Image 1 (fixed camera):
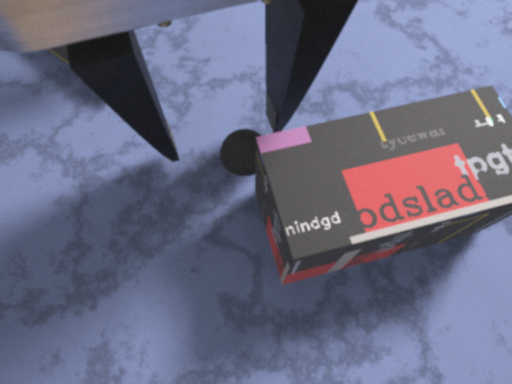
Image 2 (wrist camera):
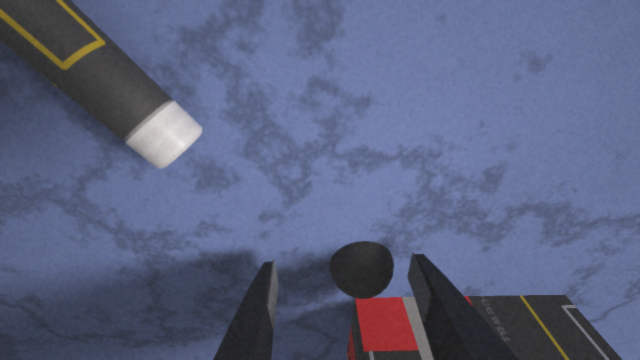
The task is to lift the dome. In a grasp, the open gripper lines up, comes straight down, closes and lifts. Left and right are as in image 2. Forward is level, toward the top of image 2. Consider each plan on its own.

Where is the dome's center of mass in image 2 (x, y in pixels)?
(362, 274)

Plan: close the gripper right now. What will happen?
It slips out of the fingers as they lift.

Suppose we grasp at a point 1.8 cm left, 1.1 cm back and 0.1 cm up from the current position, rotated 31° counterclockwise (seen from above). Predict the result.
A finger hits the dome on the way in.

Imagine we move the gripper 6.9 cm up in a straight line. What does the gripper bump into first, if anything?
Nothing

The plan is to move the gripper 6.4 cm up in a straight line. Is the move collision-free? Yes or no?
Yes
